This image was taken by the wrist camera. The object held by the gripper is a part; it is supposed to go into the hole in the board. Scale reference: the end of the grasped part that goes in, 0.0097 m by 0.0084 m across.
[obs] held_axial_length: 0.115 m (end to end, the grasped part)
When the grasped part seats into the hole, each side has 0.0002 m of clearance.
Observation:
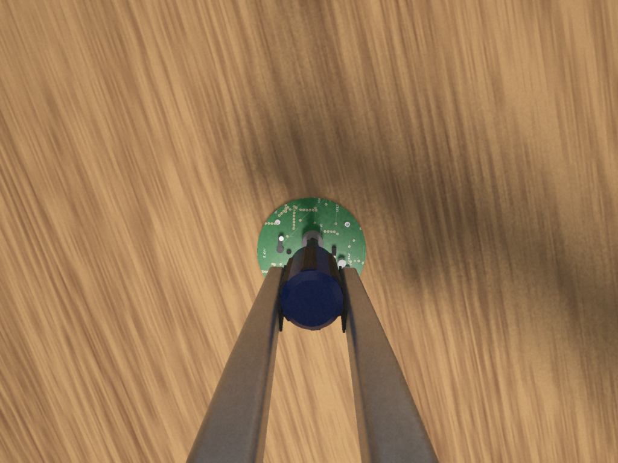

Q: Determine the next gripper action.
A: It's lined up and straight, so guide it straight in.
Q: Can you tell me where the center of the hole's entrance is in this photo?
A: [312, 243]
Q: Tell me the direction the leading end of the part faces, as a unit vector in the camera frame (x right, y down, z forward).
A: [0.02, -0.17, 0.98]
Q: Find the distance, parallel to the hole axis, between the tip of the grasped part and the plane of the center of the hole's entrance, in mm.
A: Can't tell exactly from nearly end-on: about 0 to 5 mm. A look from the side would settle it.
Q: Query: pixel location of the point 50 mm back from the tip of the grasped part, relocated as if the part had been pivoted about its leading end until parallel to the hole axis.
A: [313, 261]
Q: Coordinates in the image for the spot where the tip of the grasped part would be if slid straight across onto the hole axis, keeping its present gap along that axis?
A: [312, 243]
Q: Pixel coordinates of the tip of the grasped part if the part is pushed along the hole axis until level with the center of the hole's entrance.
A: [312, 243]
